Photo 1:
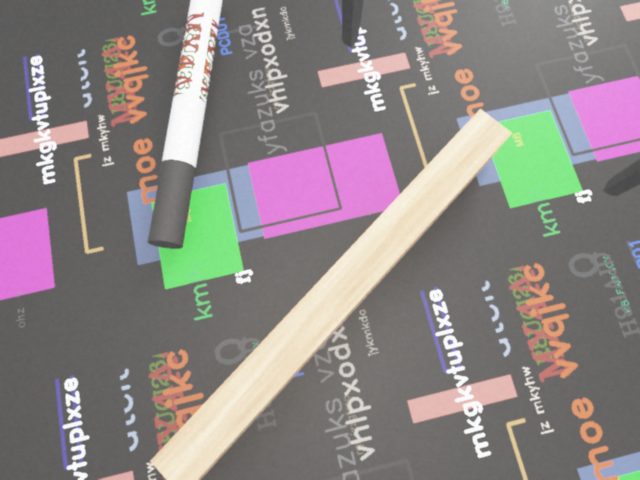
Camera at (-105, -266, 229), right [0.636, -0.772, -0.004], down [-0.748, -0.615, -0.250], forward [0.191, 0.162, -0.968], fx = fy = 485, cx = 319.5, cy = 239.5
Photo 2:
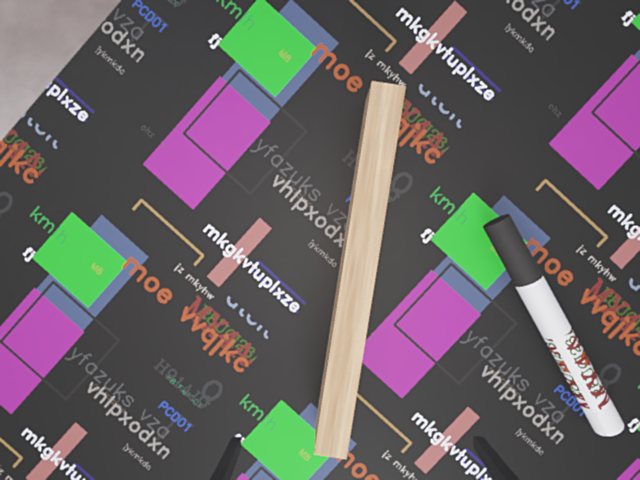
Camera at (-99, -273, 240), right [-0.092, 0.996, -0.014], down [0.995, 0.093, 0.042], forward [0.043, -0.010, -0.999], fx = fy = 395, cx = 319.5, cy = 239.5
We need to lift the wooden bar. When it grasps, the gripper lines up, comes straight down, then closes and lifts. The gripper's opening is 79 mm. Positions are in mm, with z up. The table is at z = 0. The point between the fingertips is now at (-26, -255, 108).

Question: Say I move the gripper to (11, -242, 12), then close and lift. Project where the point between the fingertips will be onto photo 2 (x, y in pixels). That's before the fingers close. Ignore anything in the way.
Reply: (359, 414)

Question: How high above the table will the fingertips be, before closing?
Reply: 12 mm

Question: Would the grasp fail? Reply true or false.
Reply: false
